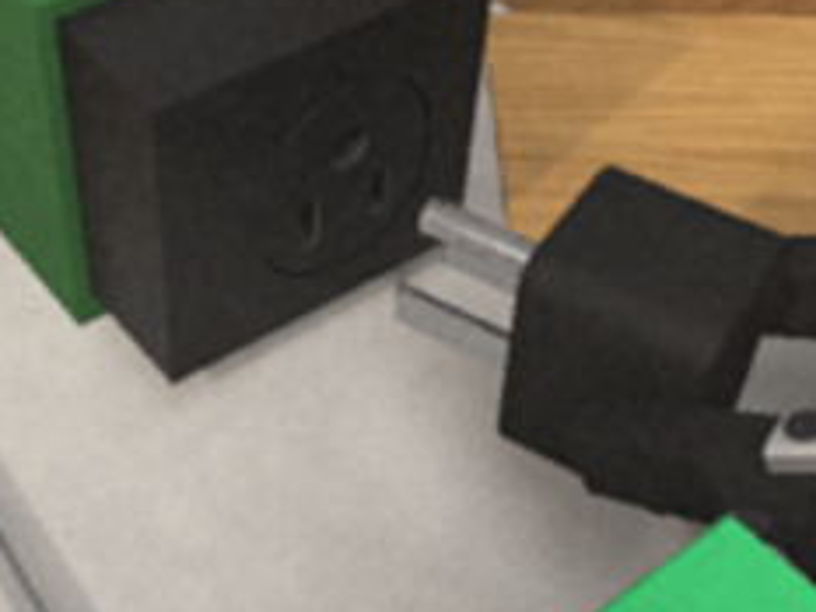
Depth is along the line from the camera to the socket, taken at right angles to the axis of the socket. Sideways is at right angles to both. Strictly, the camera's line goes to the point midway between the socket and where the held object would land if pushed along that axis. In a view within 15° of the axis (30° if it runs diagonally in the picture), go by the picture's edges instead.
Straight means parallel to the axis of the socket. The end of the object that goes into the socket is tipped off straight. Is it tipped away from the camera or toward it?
toward
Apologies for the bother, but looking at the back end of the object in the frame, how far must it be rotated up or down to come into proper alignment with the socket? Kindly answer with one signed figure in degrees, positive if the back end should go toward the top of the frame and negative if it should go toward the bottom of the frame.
-15.9°
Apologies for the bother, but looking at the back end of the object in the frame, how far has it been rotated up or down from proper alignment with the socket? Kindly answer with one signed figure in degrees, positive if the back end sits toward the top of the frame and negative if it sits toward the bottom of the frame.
+15.9°
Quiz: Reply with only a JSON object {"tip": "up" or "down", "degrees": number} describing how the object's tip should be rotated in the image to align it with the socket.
{"tip": "up", "degrees": 15.9}
